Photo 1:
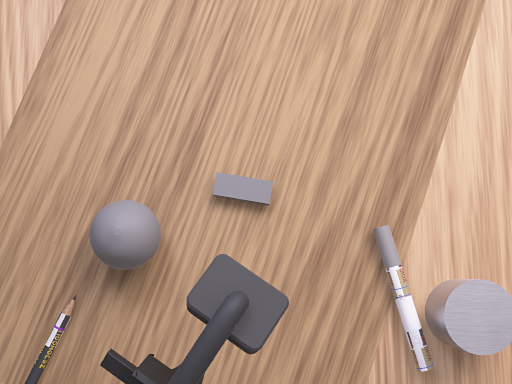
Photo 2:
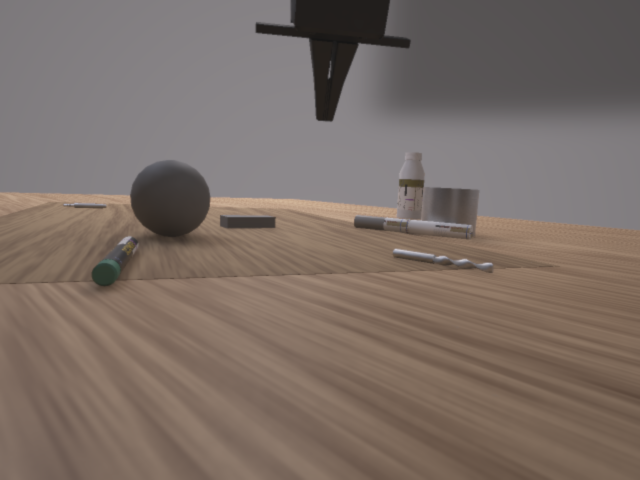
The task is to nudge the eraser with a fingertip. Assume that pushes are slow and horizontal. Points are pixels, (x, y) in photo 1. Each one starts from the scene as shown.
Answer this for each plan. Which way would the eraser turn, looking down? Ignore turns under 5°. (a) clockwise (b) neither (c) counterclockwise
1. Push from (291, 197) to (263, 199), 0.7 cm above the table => a
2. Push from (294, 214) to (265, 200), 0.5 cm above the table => b
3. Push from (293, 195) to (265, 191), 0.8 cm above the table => b
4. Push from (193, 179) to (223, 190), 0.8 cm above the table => c
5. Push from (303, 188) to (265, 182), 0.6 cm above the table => c
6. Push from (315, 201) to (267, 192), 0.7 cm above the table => b
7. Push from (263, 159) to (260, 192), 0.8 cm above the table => a
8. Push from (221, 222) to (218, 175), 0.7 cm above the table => a
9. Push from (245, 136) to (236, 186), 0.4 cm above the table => c
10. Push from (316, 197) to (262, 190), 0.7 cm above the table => b
